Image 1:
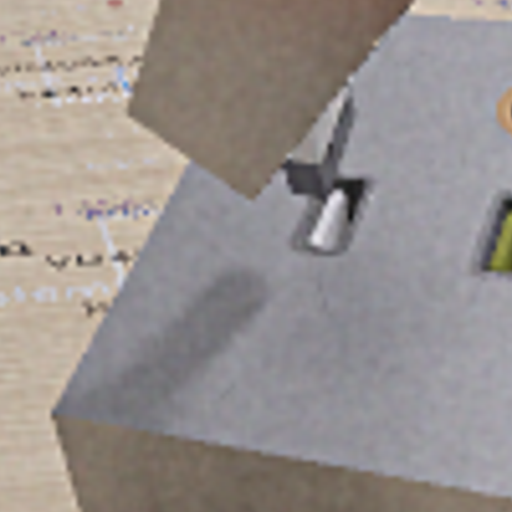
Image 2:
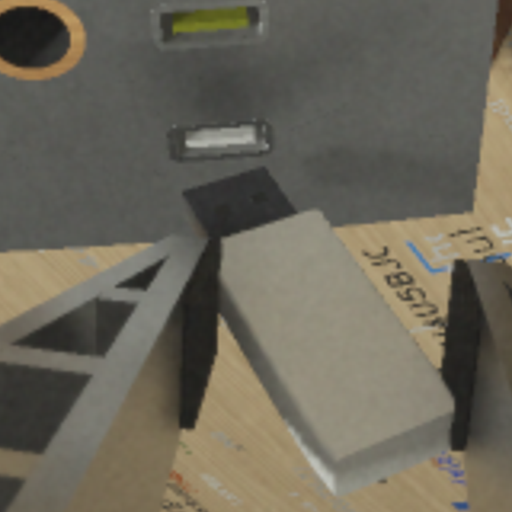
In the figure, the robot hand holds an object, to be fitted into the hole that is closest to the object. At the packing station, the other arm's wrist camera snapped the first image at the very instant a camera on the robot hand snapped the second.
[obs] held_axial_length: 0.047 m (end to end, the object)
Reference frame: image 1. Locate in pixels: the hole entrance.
[333, 213]
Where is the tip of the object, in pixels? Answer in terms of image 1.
[324, 153]
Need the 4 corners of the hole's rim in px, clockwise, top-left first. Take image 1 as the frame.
[328, 176], [369, 181], [338, 251], [295, 246]
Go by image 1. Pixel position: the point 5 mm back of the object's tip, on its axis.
[317, 131]
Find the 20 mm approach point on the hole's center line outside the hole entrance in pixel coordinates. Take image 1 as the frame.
[310, 79]
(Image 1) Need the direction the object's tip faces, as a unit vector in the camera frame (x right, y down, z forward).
[0.27, 0.56, 0.78]
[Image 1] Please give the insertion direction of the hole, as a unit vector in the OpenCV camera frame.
[0.21, 0.81, 0.54]
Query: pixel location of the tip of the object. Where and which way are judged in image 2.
[224, 189]
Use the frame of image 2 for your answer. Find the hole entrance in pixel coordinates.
[220, 141]
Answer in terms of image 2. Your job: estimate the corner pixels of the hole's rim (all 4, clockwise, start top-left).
[173, 132], [265, 124], [266, 150], [177, 157]
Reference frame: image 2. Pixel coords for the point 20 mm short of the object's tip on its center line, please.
[288, 290]
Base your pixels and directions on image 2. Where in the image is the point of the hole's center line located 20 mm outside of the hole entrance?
[230, 253]
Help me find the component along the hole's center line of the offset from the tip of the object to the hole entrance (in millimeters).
9.1
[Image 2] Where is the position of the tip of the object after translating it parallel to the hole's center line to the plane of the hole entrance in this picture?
[220, 140]
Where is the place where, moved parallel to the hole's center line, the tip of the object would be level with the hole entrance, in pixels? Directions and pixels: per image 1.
[334, 213]
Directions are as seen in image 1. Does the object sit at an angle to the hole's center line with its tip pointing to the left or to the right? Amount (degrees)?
3.6° right
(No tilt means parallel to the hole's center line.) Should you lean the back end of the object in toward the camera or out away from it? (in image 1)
away
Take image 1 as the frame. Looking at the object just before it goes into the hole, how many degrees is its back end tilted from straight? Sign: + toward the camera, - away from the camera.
+20.0°
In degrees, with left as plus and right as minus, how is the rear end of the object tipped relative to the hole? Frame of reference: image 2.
-19.7°
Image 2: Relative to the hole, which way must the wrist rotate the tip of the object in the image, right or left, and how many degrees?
Right, 19.7 degrees
